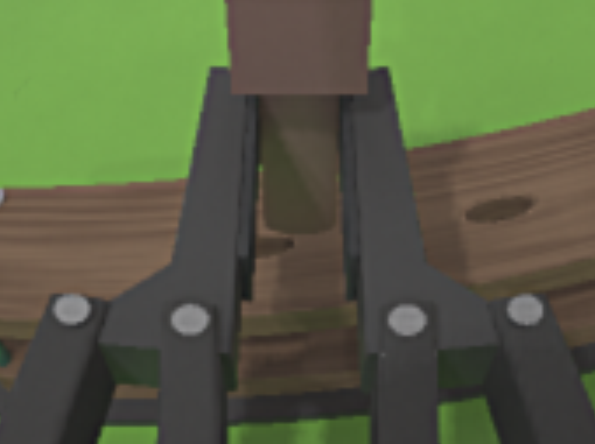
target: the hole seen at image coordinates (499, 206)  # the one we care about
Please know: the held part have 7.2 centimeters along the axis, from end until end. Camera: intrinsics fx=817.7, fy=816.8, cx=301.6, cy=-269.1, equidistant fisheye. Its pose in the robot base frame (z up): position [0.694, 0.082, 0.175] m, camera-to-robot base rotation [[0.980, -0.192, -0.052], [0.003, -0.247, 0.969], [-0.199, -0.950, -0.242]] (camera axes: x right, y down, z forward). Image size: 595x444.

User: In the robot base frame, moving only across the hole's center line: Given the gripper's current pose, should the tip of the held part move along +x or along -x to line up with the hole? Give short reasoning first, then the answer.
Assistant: Move right ≈ 40.2 mm, along [1.00, 0.06, 0.00]
Move to the far side ≈ 1.6 mm, along [-0.06, 1.00, 0.00]
x: 40.2 × 1.0 + 1.6 × -0.06 = 40.1 mm
=> +x
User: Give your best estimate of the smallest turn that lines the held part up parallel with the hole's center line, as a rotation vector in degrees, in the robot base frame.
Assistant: [-7, -11, 0]
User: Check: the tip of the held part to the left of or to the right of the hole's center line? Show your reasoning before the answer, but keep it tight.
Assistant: Leading end at (299, 223), hole at (499, 206)
Gap along the axis ≈ 9.9 mm
Pushed straight in, it lands at (309, 252)
Its miss has a component of 196.0 px left
Scale that way ≈ 4.88 px/mm
Offset = 196.0 / 4.88 = 40.2 mm
=> Left
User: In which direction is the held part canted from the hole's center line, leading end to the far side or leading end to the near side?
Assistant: Far side
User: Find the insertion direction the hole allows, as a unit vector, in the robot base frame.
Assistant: [0.00, 0.00, -1.00]
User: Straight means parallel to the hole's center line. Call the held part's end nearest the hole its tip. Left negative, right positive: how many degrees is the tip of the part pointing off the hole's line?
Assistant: -11°
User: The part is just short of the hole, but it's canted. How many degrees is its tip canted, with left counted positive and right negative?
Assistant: +11°
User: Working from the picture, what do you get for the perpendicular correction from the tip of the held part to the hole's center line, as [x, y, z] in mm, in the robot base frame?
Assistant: [40.0, 3.9, 0.0]
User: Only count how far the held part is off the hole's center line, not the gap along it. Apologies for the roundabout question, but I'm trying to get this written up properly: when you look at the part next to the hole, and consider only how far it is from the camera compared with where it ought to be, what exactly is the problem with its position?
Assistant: It's too close to the camera
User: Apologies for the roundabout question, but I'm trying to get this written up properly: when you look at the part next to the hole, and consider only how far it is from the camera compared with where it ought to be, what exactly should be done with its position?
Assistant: Move it farther from the camera
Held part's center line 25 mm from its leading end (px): (299, 148)
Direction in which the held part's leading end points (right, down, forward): [0.00, 0.93, 0.37]
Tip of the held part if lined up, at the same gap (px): (496, 176)
